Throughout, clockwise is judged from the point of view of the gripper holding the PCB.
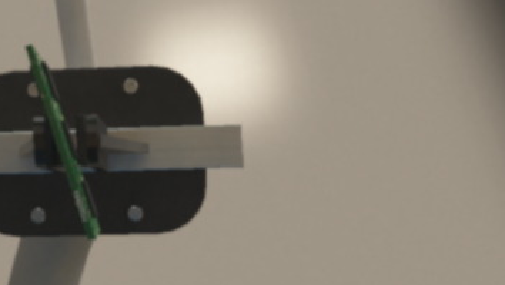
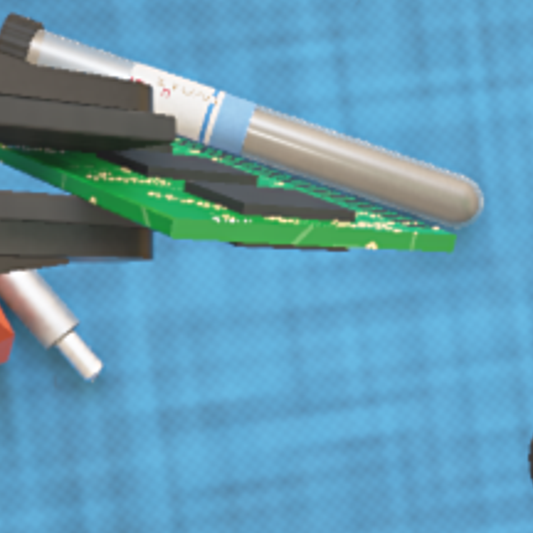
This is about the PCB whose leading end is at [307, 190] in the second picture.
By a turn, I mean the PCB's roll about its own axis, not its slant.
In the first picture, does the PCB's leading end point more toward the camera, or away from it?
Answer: Toward
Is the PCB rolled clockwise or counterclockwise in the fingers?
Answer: Clockwise
